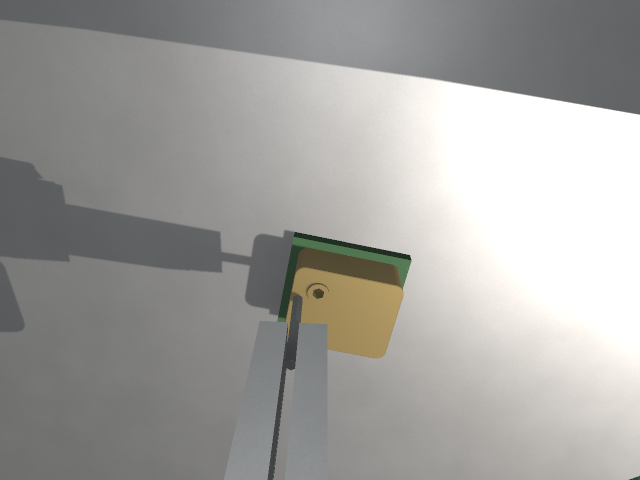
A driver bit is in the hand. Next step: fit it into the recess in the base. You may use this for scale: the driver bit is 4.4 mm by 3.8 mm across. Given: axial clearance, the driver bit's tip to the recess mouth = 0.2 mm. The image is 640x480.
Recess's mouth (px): (318, 293)
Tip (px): (297, 299)
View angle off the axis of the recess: 30.1°
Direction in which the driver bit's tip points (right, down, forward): [0.02, -0.41, 0.91]
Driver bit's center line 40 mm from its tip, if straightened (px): (287, 360)
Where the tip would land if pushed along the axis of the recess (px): (297, 298)
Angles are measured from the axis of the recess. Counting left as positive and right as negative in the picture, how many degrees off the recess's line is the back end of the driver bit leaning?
-2.0°
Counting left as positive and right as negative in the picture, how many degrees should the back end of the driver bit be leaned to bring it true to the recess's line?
2.0°
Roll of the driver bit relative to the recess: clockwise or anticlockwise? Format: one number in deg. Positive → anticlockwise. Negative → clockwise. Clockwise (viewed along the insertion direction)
8.5
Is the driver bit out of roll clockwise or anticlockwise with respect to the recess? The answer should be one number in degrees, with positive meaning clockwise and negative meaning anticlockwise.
-8.5
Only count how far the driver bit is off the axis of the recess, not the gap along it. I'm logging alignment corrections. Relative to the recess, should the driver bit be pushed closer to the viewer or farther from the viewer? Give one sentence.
It should be pushed closer to the viewer.
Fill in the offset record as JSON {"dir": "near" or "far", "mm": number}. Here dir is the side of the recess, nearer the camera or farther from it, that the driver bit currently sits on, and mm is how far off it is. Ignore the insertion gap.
{"dir": "far", "mm": 4}
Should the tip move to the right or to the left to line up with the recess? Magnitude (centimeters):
Right, 0.8 cm
